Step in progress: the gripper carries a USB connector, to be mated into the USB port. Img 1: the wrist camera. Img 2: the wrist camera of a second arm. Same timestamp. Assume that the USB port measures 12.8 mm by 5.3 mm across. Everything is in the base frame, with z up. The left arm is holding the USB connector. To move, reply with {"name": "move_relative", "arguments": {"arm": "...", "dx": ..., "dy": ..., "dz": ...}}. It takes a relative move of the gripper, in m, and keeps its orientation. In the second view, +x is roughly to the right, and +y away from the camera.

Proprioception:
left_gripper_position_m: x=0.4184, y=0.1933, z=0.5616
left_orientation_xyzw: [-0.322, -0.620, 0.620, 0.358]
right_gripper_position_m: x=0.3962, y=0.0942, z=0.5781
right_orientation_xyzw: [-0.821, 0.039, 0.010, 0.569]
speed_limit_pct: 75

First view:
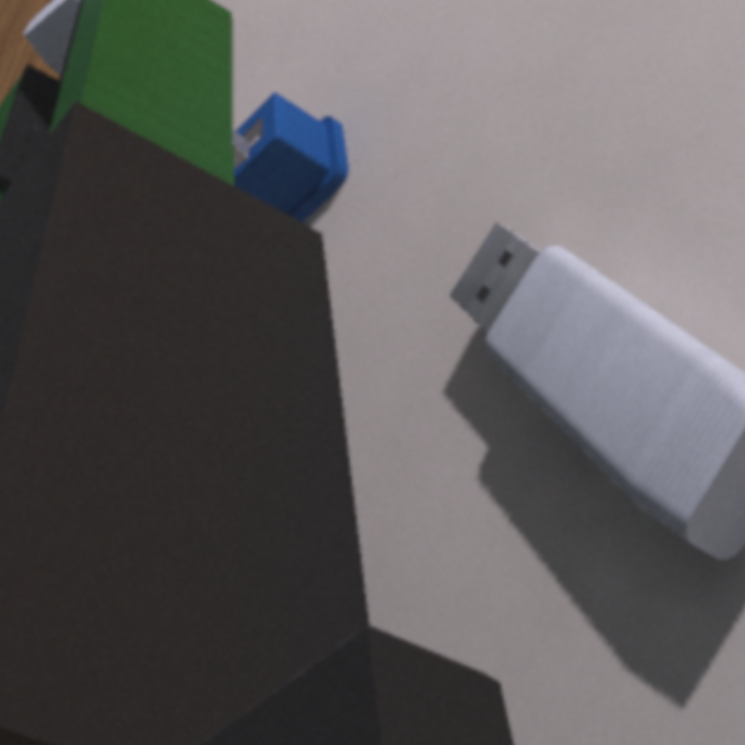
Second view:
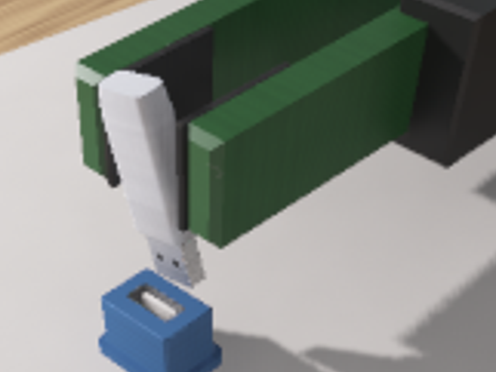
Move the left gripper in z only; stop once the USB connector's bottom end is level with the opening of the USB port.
{"name": "move_relative", "arguments": {"arm": "left", "dx": 0.0000, "dy": 0.0000, "dz": -0.0029}}

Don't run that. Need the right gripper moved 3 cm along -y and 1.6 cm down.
{"name": "move_relative", "arguments": {"arm": "right", "dx": 0.0000, "dy": -0.0300, "dz": -0.0160}}
